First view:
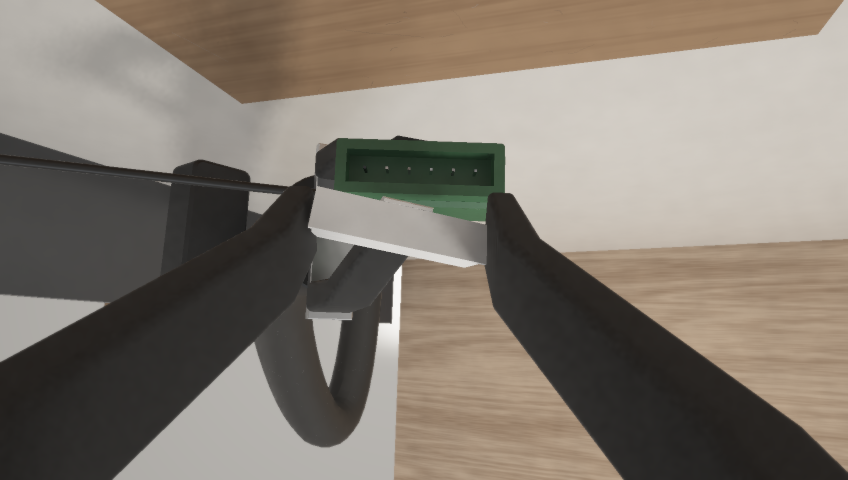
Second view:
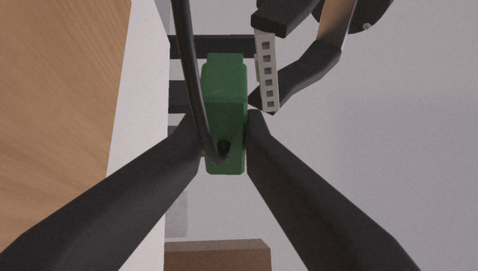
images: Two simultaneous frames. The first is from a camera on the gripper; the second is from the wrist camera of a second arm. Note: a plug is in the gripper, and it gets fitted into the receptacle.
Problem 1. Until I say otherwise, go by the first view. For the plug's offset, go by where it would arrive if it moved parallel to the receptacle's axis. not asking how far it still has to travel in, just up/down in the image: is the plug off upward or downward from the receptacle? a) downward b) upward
a
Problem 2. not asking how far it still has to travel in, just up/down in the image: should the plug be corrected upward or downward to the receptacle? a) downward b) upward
b
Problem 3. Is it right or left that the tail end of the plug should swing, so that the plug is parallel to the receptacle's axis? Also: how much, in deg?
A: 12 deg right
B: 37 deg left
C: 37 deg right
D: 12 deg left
D
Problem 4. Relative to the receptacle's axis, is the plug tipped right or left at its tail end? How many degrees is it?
Right, 12 deg
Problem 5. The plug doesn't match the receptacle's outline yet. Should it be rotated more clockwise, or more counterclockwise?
It should be rotated more counterclockwise.
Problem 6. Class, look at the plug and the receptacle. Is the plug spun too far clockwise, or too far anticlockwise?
clockwise
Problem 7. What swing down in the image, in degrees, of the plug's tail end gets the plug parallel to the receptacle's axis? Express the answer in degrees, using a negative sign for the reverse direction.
-1
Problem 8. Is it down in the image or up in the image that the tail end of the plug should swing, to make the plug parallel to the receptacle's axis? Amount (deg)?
Up, 1 deg
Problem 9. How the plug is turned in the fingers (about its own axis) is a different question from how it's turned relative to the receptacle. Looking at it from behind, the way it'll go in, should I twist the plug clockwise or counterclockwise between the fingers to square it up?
counterclockwise
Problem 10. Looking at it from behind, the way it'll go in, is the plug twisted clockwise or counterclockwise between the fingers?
clockwise
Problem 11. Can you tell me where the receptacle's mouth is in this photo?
(420, 167)
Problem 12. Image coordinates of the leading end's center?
(393, 235)
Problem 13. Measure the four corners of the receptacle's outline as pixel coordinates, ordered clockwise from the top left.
(347, 148), (494, 153), (493, 186), (345, 181)
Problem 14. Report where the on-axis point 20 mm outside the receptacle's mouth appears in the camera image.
(420, 142)
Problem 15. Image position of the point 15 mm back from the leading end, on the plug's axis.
(403, 226)
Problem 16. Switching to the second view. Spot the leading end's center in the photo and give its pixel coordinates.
(268, 76)
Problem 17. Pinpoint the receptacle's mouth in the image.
(226, 94)
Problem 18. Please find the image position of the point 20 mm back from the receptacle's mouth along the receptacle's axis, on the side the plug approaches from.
(227, 68)
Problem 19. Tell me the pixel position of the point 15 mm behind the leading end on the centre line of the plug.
(266, 63)
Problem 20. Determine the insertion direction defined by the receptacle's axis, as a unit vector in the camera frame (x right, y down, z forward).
[0.00, 0.76, -0.65]
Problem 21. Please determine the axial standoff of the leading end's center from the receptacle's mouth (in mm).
6 mm
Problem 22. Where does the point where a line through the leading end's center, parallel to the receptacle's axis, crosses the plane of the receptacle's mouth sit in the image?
(269, 85)
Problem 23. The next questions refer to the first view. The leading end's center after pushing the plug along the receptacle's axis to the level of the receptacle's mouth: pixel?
(394, 239)
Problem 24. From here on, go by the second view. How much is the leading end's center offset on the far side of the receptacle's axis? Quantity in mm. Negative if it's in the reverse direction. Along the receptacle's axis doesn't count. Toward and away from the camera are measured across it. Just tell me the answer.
-5
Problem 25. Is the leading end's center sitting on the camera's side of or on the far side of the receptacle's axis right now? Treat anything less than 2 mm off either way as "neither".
Camera's side
